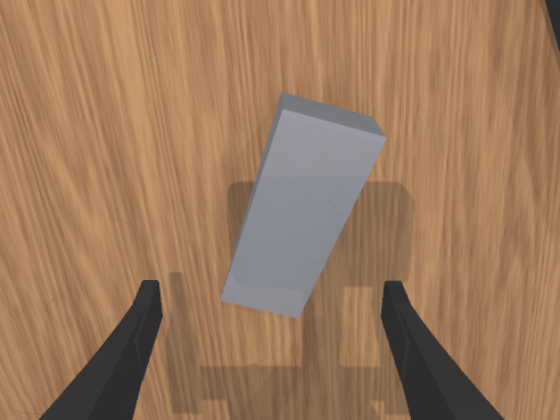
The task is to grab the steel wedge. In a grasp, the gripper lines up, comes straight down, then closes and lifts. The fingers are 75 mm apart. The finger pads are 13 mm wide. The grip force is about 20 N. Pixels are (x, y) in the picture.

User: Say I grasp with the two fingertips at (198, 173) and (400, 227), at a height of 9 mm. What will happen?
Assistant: It's held firmly, and lifts cleanly.
